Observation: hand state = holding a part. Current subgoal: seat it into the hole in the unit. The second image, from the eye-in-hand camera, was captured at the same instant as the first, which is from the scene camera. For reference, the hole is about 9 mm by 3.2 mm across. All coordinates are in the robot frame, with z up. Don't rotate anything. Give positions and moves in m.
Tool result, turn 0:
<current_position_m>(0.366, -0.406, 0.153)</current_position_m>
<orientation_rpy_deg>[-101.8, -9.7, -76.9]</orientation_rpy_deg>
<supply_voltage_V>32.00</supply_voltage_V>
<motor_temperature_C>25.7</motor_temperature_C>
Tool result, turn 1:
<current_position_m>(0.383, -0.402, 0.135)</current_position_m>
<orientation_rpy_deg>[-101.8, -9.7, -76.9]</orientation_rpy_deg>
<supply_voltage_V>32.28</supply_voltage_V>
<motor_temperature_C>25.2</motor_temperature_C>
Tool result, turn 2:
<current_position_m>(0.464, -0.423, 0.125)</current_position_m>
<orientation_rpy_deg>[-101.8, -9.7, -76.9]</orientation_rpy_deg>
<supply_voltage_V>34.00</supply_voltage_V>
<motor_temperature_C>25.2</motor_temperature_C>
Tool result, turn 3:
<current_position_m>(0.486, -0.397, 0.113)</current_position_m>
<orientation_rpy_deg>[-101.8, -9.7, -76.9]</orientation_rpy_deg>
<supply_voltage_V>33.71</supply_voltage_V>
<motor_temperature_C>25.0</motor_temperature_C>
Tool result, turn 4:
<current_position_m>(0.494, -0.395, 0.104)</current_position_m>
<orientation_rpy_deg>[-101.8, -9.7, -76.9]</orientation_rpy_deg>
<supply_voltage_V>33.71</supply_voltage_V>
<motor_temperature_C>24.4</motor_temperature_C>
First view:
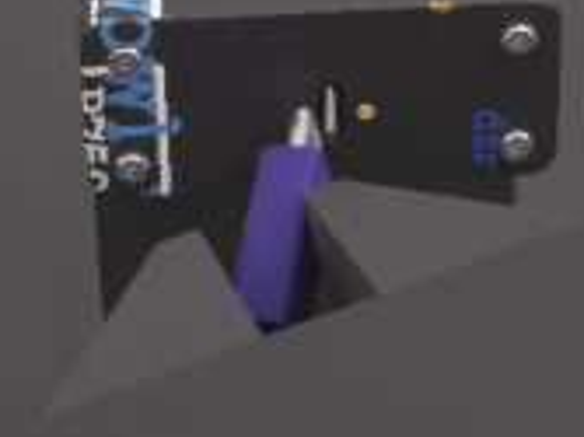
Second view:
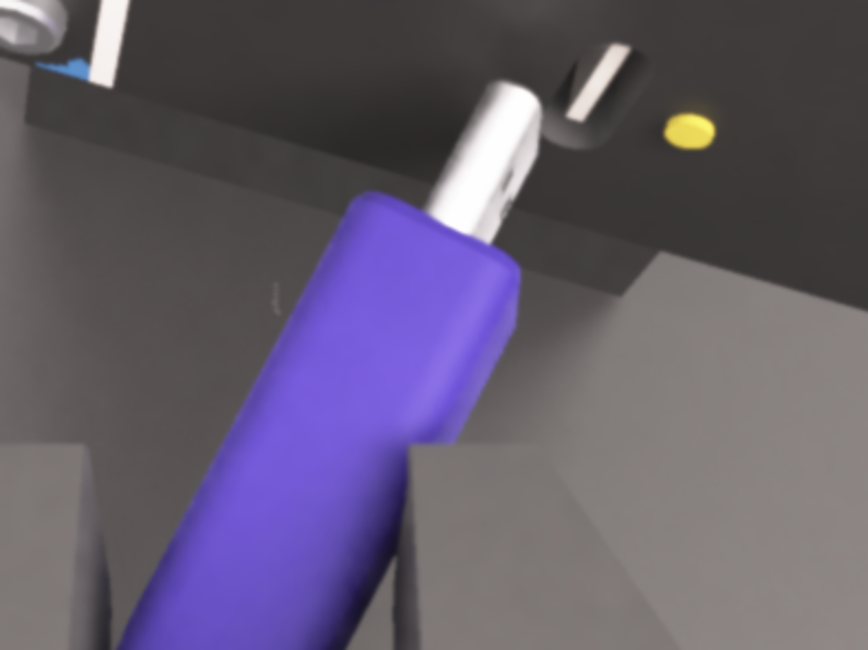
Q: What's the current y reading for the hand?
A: -0.395

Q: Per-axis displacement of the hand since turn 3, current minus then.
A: (0.008, 0.002, -0.009)

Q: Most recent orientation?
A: [-101.8, -9.7, -76.9]
